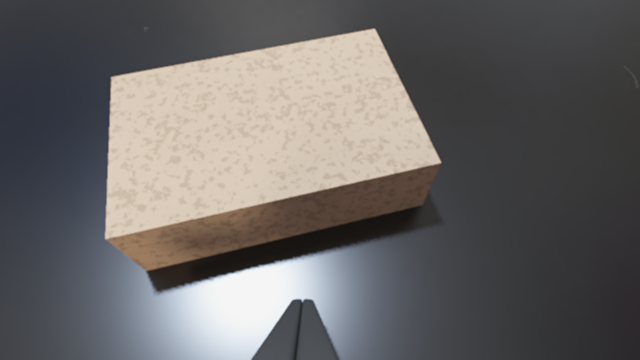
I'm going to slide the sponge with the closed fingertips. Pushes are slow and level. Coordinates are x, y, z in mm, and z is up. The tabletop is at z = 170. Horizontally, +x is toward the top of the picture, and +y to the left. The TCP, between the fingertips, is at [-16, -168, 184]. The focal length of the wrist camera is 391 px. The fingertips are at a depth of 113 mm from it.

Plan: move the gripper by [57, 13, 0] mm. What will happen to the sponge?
It slides along with almost no turn.
